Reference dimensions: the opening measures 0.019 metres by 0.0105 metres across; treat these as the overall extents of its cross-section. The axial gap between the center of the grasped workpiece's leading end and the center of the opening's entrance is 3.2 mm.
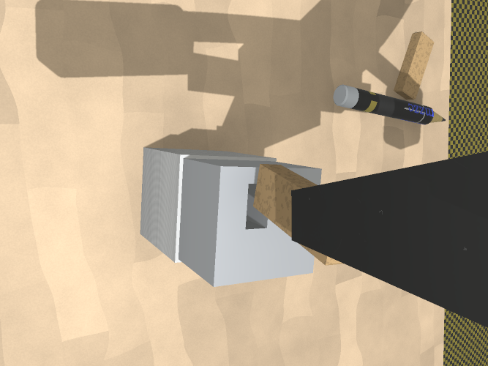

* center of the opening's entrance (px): (257, 206)
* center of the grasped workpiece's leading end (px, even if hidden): (265, 184)
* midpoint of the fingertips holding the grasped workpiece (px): (308, 214)
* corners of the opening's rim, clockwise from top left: (248, 183), (270, 183), (267, 228), (245, 229)
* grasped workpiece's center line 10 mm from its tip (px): (277, 192)
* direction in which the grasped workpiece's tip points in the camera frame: [-0.45, -0.30, 0.84]
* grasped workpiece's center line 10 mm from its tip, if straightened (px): (279, 188)
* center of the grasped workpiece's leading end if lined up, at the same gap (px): (262, 207)
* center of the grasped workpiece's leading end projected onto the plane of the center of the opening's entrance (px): (261, 183)
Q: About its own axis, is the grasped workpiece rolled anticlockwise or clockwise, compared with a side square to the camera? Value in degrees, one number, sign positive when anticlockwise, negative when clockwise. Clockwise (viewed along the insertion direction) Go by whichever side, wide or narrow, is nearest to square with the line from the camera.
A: 29
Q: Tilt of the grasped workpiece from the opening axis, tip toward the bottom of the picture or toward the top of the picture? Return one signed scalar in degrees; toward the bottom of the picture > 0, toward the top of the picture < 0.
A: -11
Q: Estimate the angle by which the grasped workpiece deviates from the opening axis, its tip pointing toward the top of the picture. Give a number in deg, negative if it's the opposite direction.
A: 11
